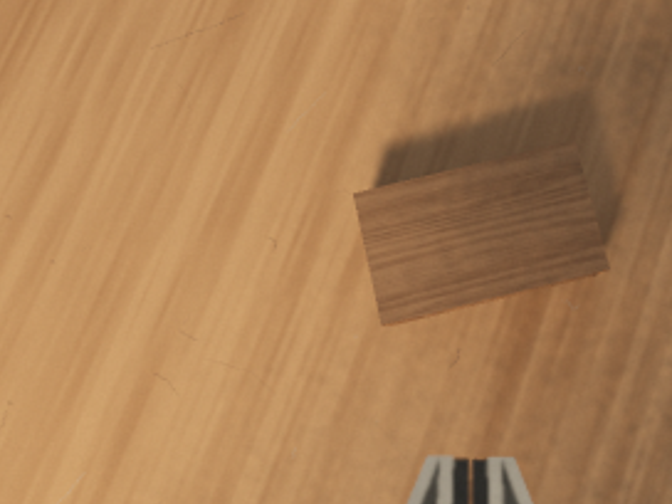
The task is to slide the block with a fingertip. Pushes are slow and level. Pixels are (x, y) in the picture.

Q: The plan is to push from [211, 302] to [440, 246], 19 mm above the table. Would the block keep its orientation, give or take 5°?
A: Yes.
